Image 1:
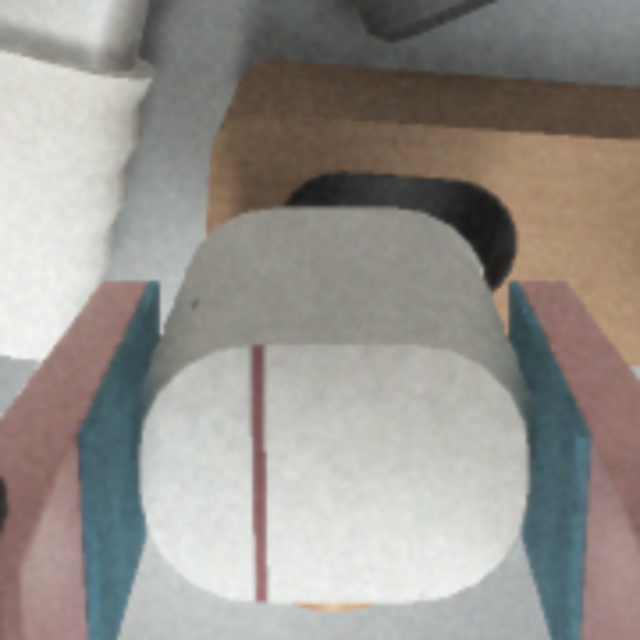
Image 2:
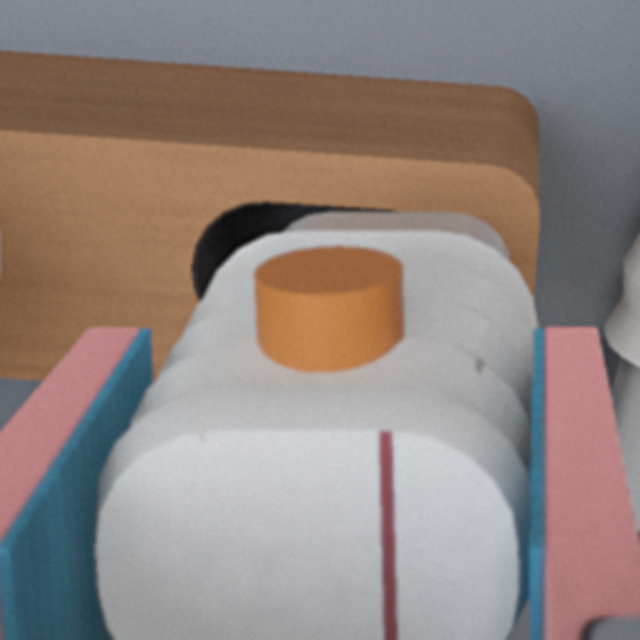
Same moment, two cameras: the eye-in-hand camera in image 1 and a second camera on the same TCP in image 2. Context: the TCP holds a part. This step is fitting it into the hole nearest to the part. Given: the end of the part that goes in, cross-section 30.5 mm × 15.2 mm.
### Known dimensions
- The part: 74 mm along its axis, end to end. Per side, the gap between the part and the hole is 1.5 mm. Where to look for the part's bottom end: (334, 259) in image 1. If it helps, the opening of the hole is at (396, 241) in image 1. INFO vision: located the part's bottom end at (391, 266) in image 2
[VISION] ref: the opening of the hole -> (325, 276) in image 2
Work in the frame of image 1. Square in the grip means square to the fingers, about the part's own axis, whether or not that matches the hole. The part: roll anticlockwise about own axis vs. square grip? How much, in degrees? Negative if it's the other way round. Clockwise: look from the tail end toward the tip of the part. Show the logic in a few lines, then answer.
Across its tip, its midline runs from (232, 259) to (435, 259)
Square in the fingers, that would run from (232, 259) to (435, 259)
So it's rolled about 0°
=> 0
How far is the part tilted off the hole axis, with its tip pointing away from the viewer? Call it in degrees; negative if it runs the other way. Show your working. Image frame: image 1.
If it were straight, the part would be seen about 17° from end-on
It's seen about 15° from end-on
Its tail end leans 17 - 15 = 2° toward the viewer, so its tip points away from the viewer
=> 2
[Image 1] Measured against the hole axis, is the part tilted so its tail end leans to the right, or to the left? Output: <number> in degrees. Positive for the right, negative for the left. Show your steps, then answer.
Tip at (334, 259)
50 mm back along its center line: (334, 381)
If it were straight, that would be at (333, 393)
The difference has a component of 2.0 px to the right
At about 9.42 px/mm, that's 2.0 / 9.42 = 0.2 mm
Its tail end leans asin(0.2 / 50) = 0° that way
=> 0
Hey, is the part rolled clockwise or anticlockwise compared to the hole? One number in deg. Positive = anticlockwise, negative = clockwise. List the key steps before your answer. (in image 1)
Across its tip, its midline runs from (232, 259) to (435, 259)
Matched to the hole, that would run from (232, 252) to (435, 266)
So it's rolled about 4° anticlockwise
=> 4
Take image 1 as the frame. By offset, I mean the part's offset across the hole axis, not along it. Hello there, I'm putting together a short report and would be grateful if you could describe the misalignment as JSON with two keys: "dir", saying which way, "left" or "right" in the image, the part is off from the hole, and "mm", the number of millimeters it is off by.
{"dir": "left", "mm": 9.0}
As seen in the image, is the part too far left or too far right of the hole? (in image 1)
Too far left
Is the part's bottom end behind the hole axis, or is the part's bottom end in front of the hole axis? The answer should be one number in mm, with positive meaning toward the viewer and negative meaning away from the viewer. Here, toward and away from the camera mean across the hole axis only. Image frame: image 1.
-1.4
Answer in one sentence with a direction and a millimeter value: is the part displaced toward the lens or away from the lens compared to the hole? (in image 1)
It is displaced 1.4 mm away from the lens.
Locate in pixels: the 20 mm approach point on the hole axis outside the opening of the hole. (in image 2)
(302, 331)
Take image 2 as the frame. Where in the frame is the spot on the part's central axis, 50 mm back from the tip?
(344, 438)
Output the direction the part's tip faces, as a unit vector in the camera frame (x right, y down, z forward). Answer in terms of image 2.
[0.00, -0.22, 0.98]
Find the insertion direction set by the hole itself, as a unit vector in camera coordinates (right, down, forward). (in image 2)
[0.00, -0.19, 0.98]
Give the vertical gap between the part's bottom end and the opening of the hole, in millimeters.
2.0 mm
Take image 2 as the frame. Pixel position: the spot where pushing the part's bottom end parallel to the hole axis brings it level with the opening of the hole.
(393, 261)
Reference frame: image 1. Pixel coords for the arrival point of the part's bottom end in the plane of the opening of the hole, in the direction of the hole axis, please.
(334, 255)
